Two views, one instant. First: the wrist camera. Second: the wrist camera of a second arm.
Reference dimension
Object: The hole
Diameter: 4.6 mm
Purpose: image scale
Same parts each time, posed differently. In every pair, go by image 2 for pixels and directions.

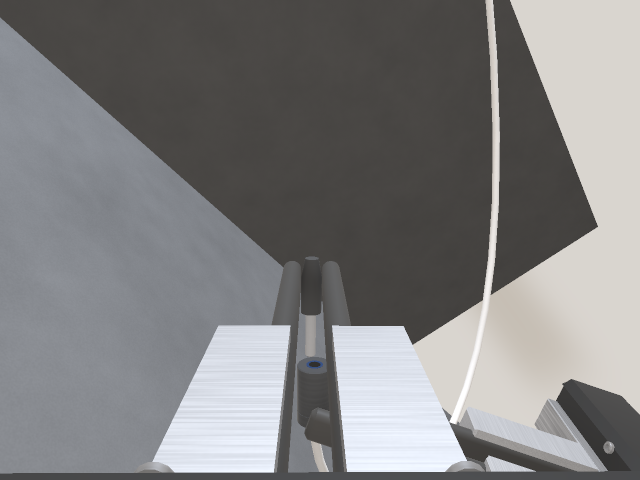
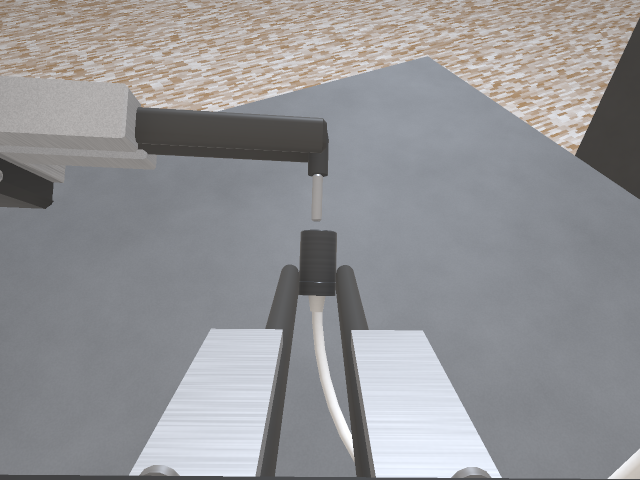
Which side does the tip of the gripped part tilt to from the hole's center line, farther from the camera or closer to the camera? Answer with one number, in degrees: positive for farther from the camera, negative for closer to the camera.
+0.7
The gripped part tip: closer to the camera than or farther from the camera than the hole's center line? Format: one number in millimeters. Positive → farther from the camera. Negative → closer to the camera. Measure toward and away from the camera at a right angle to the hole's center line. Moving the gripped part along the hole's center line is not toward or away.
+1.7
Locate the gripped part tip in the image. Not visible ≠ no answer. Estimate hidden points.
(316, 221)

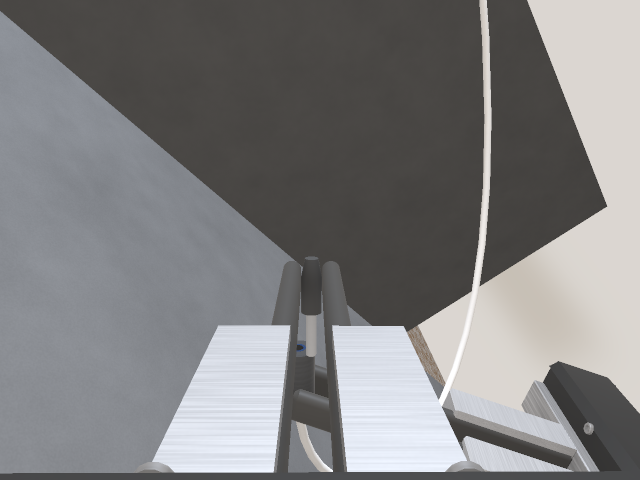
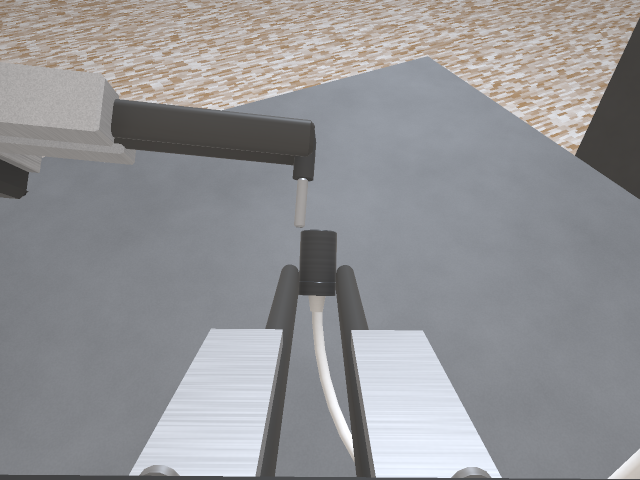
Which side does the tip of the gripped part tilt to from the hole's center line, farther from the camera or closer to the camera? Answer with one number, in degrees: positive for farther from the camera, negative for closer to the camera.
+0.4
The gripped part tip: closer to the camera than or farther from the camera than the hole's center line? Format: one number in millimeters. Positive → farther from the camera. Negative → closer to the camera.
-6.0
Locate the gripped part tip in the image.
(299, 227)

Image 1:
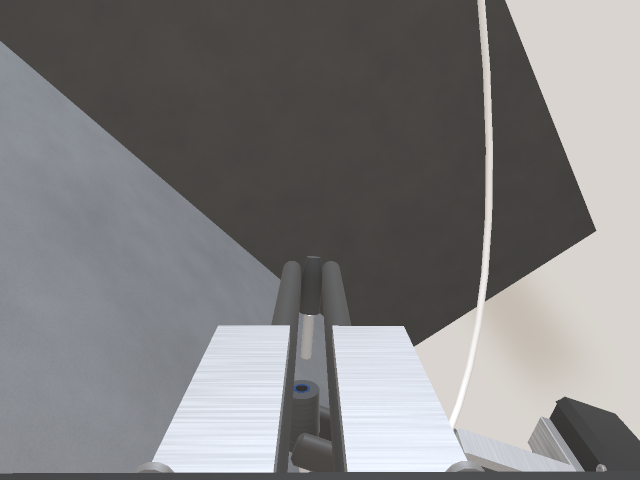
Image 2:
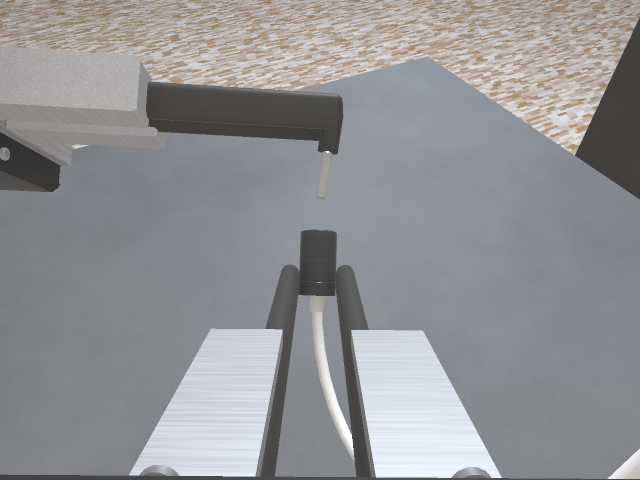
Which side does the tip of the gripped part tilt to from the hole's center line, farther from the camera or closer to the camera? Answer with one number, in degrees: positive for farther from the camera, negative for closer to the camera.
+3.6
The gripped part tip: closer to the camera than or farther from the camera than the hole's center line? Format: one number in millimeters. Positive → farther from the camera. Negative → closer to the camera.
-1.5
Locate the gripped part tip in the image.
(320, 198)

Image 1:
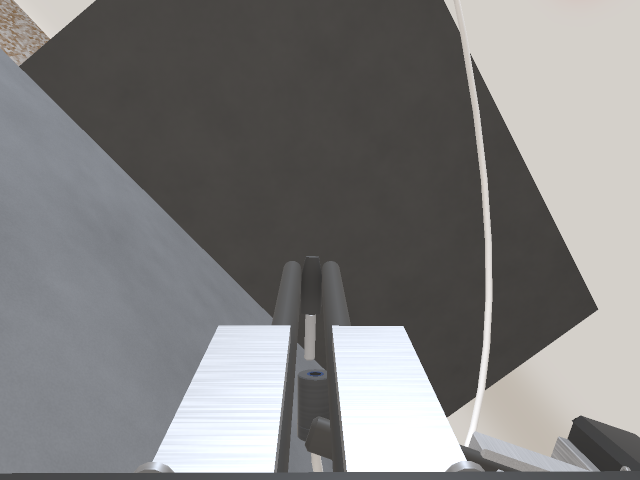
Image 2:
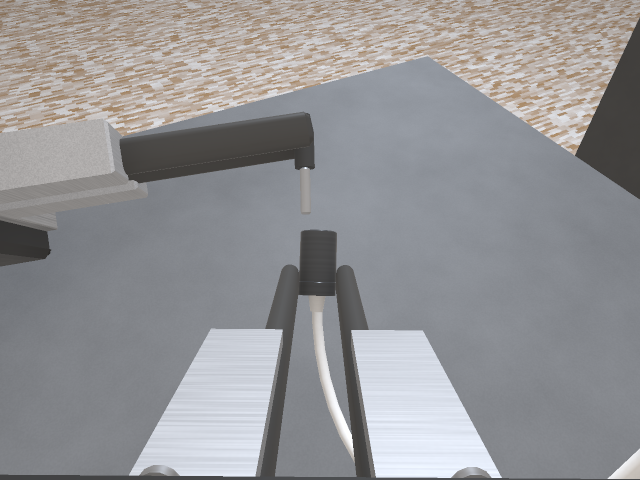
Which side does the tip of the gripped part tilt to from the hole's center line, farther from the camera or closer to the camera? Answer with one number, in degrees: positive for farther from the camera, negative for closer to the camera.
+1.5
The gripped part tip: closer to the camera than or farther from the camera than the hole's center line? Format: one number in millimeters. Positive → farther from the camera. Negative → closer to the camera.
+2.0
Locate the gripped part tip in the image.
(306, 214)

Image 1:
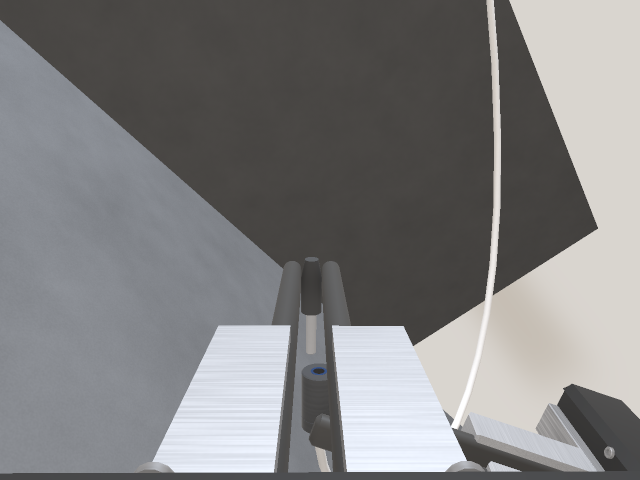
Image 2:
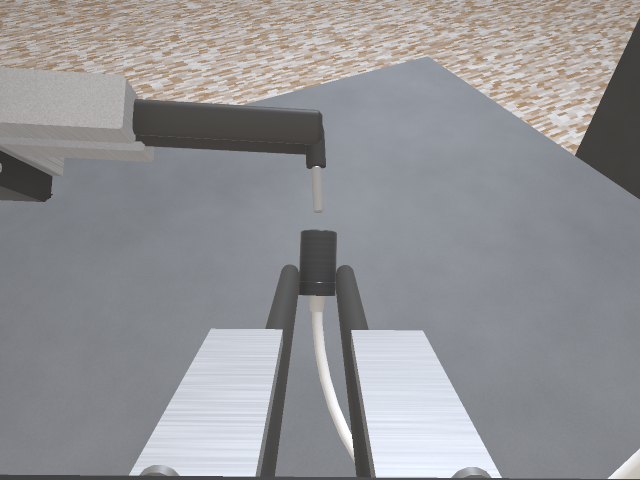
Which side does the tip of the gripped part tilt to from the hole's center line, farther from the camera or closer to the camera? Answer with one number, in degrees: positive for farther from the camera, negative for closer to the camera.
+0.6
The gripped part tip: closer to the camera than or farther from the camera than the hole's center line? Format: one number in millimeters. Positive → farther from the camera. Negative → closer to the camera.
+3.2
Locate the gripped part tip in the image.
(318, 212)

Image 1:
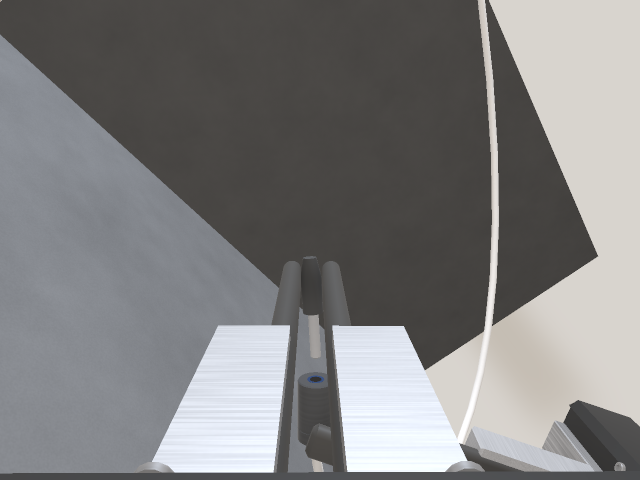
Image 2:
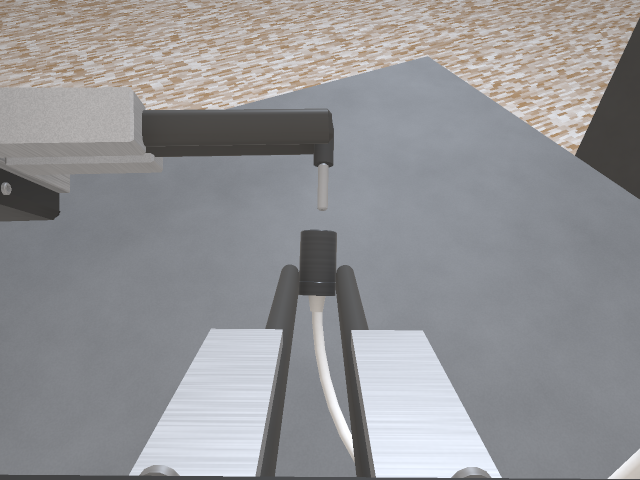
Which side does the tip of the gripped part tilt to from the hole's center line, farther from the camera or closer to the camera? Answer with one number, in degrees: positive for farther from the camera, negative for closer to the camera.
-3.7
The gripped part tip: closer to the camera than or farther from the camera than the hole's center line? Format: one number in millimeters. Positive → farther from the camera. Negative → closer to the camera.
+0.1
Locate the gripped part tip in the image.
(322, 210)
